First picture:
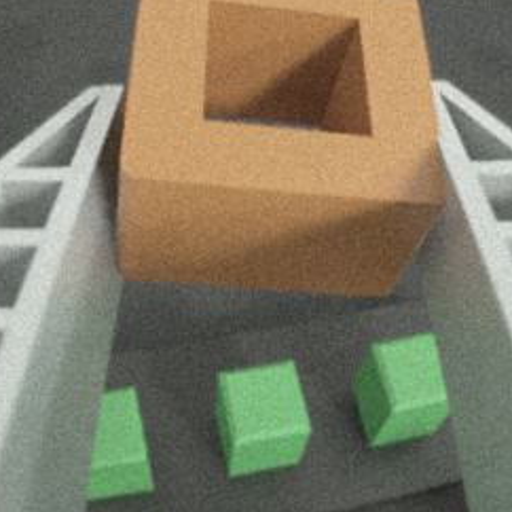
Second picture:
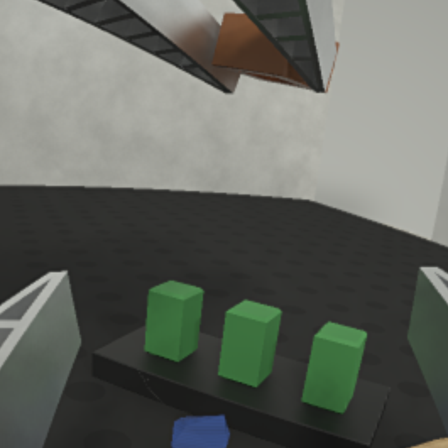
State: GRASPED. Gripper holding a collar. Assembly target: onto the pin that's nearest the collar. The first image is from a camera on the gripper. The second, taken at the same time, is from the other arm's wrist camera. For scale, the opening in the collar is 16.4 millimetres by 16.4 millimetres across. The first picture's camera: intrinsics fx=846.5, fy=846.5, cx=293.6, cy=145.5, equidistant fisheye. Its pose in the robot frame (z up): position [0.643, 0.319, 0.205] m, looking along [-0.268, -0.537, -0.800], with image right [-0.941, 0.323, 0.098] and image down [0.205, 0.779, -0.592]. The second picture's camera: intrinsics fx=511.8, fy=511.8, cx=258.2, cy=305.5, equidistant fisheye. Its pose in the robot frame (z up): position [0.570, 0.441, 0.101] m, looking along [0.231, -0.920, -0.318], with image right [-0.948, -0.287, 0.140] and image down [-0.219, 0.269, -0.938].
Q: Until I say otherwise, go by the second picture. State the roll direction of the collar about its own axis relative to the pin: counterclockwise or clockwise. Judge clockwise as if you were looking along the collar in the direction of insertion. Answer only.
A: Clockwise

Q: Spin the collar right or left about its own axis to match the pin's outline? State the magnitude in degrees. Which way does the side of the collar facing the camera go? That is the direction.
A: 12° right

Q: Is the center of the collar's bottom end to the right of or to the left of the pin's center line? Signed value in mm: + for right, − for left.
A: -6

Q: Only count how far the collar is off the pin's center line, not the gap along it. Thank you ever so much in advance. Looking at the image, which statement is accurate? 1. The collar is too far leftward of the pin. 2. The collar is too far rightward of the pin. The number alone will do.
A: 1

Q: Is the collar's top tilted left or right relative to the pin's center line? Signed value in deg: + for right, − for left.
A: 5

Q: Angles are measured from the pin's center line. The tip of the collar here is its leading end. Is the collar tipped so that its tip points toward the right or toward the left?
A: Its tip points toward the left.

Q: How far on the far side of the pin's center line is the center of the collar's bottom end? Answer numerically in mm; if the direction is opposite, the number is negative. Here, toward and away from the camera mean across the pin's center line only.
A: 3

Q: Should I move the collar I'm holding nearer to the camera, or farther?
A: I should move it nearer.

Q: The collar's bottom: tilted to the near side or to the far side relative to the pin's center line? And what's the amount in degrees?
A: 2° to the far side

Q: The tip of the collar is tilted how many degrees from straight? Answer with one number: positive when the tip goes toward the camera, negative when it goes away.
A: -2°

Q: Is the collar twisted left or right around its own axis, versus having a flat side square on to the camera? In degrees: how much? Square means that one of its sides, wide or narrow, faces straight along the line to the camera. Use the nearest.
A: 34° left
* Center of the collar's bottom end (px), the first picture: [255, 174]
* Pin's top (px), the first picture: [264, 399]
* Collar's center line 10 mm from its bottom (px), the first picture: [270, 121]
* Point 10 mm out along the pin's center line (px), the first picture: [267, 383]
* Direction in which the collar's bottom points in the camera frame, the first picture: [-0.20, 0.60, 0.78]
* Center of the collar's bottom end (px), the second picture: [270, 78]
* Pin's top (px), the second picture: [254, 308]
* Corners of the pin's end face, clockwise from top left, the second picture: [230, 308], [245, 299], [278, 308], [265, 318]
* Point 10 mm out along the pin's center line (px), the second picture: [258, 282]
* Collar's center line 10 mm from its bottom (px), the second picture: [277, 51]
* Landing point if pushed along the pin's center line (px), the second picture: [238, 304]
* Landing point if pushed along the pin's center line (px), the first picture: [231, 405]

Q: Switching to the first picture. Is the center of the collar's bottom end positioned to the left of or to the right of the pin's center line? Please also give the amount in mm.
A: 6 mm left

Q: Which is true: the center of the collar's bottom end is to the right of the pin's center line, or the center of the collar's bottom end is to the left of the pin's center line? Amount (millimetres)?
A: 6 mm left
